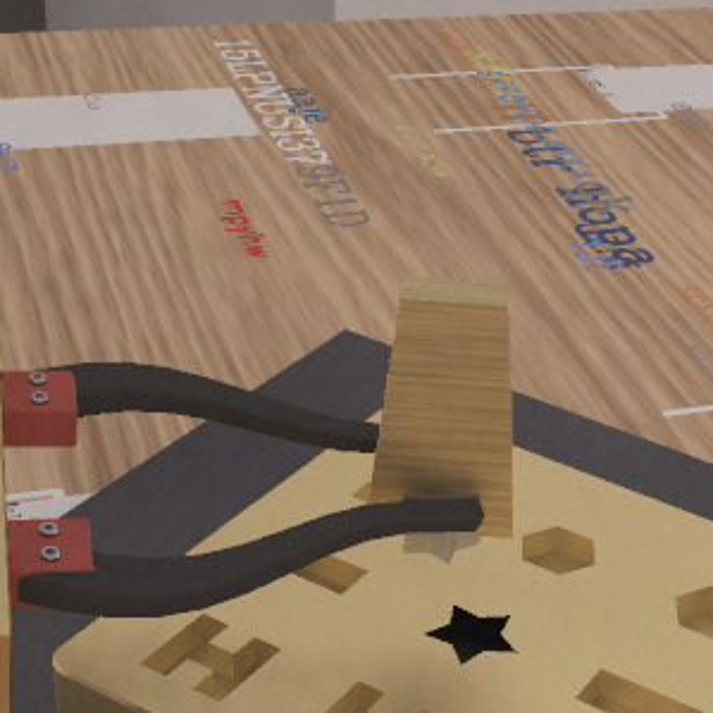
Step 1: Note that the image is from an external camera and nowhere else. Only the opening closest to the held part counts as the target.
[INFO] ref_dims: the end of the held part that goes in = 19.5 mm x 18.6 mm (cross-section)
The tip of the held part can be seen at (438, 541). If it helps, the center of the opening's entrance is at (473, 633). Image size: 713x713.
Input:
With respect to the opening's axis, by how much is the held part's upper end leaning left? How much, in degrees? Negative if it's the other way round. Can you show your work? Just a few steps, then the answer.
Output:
Leading end at (438, 541)
50 mm back along its center line: (450, 365)
If it were straight, that would be at (450, 365)
The difference has a component of 0.0 px right
At about 4.35 px/mm, that's 0.0 / 4.35 = 0.0 mm
Its upper end leans asin(0.0 / 50) = 0° that way
Final answer: 0
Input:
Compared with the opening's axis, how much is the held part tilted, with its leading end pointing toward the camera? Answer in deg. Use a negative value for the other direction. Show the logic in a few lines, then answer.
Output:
If it were straight, the held part would be seen about 54° from end-on
It's seen about 54° from end-on
Its upper end leans 54 - 54 = 0°
Final answer: 0
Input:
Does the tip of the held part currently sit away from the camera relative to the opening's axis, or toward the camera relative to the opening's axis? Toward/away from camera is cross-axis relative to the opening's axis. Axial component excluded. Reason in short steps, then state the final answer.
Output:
Leading end at (438, 541), opening at (473, 633)
Gap along the axis ≈ 23.7 mm
Pushed straight in, it lands at (432, 617)
Its miss has a component of 13.5 px away from the camera
Scale that way ≈ 2.45 px/mm
Offset = 13.5 / 2.45 = 5.5 mm
Final answer: Away
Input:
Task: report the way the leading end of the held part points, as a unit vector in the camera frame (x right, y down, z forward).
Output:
[-0.09, 0.82, 0.56]
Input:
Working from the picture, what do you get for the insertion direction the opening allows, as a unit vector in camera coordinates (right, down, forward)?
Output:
[-0.09, 0.82, 0.56]
